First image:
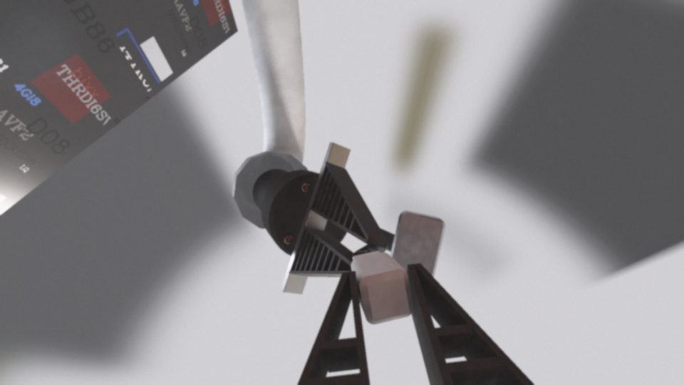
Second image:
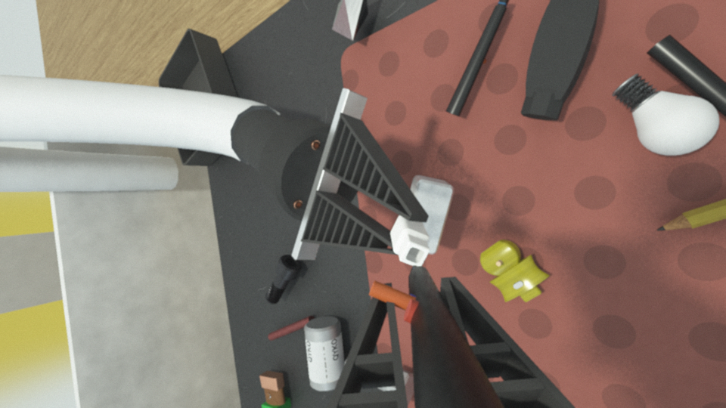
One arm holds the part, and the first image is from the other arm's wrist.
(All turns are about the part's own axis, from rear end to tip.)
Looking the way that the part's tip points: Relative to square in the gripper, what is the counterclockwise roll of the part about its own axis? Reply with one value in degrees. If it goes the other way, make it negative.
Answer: -28
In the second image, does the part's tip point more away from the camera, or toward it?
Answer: Away
